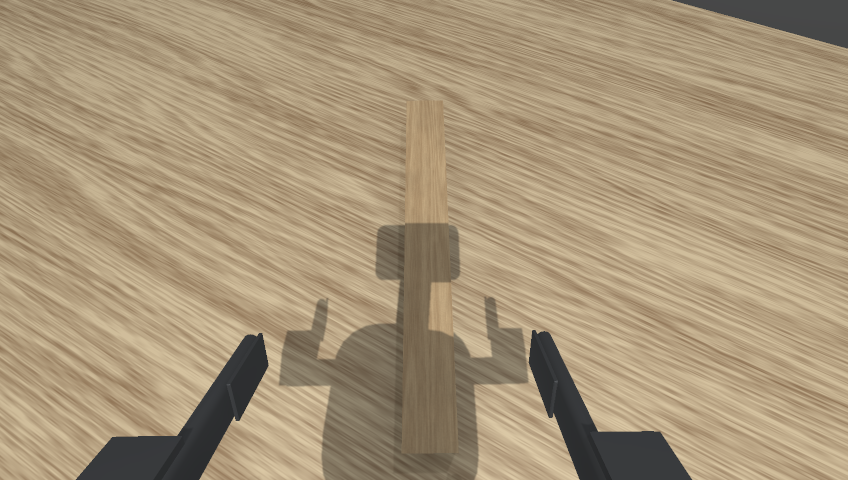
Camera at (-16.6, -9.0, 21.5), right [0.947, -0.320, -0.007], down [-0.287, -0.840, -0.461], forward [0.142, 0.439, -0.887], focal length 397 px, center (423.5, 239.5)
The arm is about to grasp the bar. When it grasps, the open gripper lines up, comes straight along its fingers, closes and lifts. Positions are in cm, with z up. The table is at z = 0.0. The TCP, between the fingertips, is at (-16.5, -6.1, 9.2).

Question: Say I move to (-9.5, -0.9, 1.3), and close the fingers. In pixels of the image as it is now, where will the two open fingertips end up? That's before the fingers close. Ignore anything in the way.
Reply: (427, 250) and (570, 248)

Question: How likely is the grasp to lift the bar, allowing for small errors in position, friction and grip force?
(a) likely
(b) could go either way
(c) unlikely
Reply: c
